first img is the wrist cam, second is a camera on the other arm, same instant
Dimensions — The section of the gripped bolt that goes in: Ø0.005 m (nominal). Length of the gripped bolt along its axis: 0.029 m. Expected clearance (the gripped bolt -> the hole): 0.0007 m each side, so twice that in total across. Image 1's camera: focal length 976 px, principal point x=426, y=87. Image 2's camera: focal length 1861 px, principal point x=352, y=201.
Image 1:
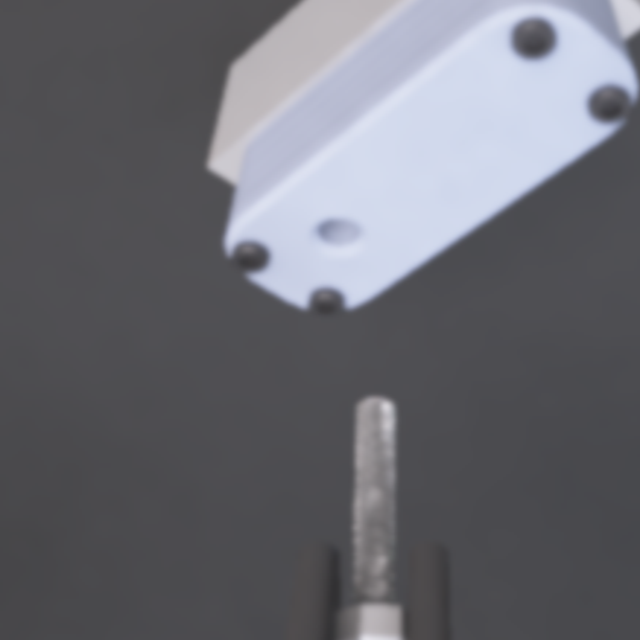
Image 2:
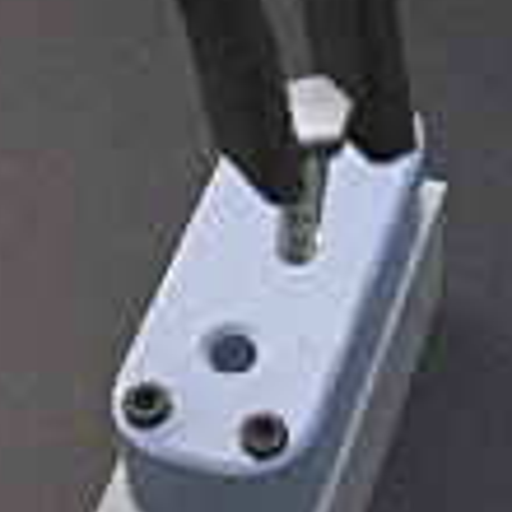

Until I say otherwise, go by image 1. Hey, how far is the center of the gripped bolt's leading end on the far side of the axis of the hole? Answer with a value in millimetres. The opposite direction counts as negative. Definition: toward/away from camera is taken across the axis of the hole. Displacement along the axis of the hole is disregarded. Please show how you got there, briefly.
Image 1: tip at x=375, y=405, hole at x=338, y=238
Image 2: tip at x=294, y=248, hole at x=233, y=349
Let g be the gap along the axis, d the offset away from image 1's camera, and s the offset to the right in image 1
s ≈ 6.4 mm
In image 1 it looks 21.7 mm out along the axis: 0.73 g + 0.68 d - 0.02 s = 21.7
In image 2 it looks 10.9 mm out along the axis: 0.59 g - 0.77 d + 0.24 s = 10.9
Solving: g = 24.1 mm, d = 6.3 mm
Final answer: 6.3
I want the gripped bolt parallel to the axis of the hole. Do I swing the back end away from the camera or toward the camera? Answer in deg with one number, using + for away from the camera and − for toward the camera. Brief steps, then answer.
Tip at x=375, y=405
20 mm back along its center line: x=374, y=567
If it were straight, that would be at x=371, y=555
The difference has a component of 15.0 px away from the camera
At about 4.11 px/mm, that's 15.0 / 4.11 = 3.6 mm
Its back end leans asin(3.6 / 20) = 10° that way, so its tip points toward the camera
Final answer: -10
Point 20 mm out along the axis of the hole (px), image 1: x=330, y=350
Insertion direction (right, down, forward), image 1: [-0.01, -0.62, 0.79]
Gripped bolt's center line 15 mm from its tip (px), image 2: x=304, y=179
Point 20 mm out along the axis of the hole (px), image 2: x=224, y=249
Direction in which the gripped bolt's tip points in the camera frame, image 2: [-0.09, 0.52, 0.85]
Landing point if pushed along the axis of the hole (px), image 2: x=299, y=370
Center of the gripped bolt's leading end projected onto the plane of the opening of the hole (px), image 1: x=380, y=268
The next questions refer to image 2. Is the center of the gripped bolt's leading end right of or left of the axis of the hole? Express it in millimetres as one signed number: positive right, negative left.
8.1
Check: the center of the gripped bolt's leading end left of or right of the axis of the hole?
Right
